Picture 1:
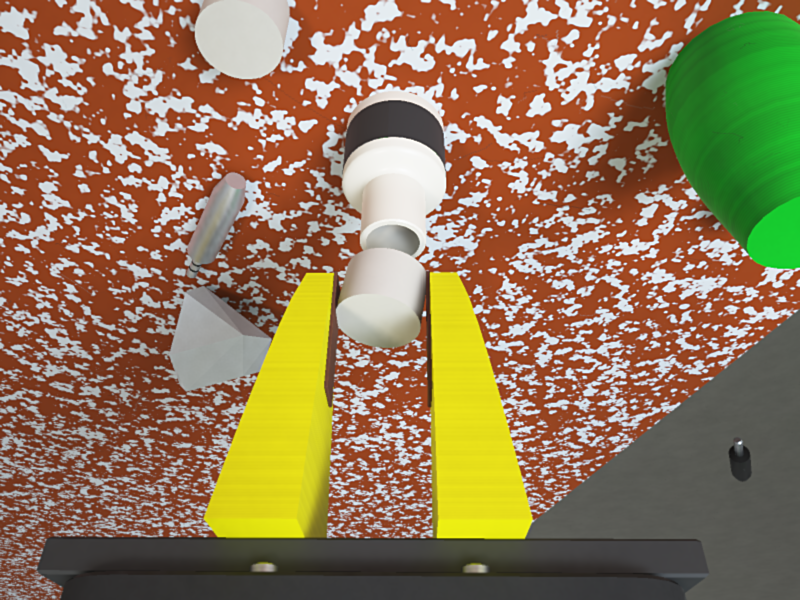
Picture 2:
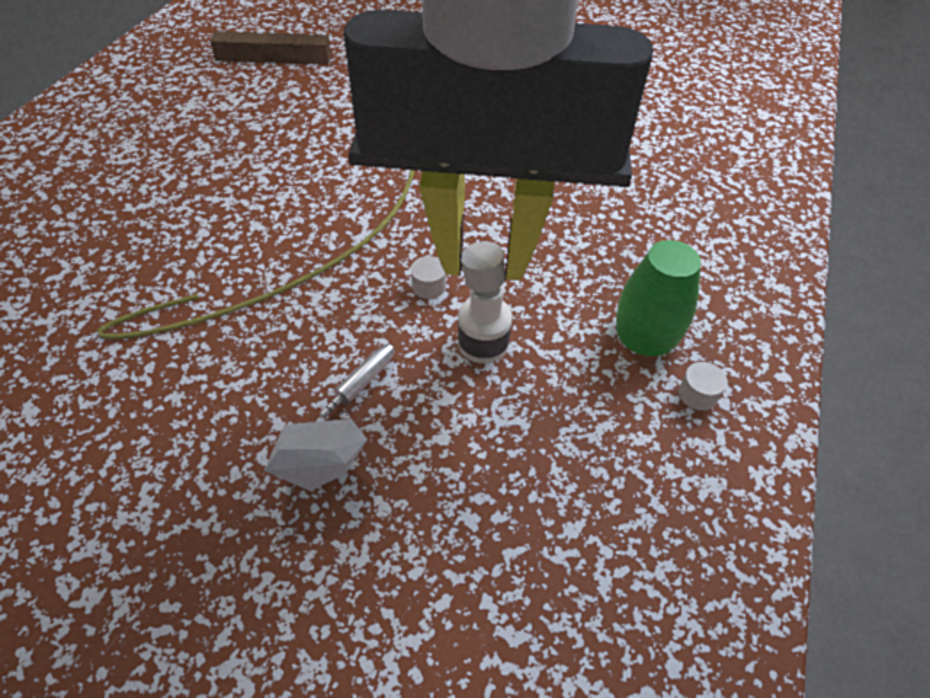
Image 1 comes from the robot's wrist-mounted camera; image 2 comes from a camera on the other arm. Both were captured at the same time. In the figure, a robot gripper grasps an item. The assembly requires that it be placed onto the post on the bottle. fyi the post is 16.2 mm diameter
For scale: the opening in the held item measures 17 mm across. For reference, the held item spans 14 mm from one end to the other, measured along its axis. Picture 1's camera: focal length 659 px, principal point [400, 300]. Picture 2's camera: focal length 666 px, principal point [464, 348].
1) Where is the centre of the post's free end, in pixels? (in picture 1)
[392, 243]
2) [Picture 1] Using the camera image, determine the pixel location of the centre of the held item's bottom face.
[387, 275]
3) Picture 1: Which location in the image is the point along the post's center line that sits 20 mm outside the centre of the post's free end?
[391, 309]
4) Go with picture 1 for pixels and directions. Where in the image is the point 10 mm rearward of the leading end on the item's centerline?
[380, 308]
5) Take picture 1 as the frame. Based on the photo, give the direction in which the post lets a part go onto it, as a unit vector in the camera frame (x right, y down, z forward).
[0.01, -0.80, 0.60]
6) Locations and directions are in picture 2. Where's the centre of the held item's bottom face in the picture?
[485, 278]
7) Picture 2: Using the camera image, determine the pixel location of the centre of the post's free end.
[487, 288]
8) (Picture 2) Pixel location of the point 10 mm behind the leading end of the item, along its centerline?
[483, 262]
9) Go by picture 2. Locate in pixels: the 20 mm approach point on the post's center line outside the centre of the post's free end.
[489, 258]
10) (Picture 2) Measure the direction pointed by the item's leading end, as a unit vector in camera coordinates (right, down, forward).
[0.11, 0.66, 0.74]
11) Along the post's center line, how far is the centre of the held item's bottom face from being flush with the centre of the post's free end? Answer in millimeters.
8.7 mm
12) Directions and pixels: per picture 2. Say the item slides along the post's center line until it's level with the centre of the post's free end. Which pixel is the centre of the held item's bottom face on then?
[484, 291]
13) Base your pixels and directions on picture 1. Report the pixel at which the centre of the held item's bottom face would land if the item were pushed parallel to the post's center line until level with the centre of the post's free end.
[388, 248]
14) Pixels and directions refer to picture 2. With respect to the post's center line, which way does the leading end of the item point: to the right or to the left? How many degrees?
right, 8°
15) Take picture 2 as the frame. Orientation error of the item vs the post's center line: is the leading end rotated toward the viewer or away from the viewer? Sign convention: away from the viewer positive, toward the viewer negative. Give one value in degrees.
-3
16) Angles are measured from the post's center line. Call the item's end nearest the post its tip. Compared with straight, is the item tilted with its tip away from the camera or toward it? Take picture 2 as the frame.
It's tilted with its tip toward the camera.
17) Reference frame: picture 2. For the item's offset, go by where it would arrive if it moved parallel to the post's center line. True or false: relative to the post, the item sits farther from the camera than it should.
False
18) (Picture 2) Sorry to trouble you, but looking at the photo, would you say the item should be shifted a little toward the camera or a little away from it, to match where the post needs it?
away
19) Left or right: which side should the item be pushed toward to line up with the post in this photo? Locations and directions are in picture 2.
right
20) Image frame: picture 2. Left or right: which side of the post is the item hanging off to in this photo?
left
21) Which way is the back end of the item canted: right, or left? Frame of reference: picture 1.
It's canted left.
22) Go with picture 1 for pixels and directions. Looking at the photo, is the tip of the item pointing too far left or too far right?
It's pointing too far right.
